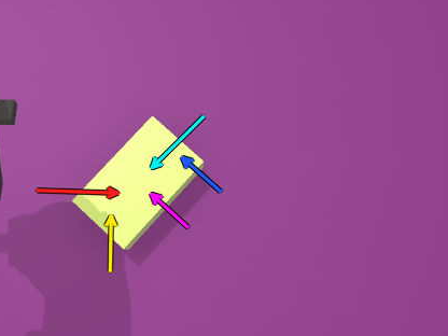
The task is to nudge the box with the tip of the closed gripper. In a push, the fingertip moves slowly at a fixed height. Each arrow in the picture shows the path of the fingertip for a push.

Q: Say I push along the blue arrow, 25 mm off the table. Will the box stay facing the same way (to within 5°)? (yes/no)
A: no
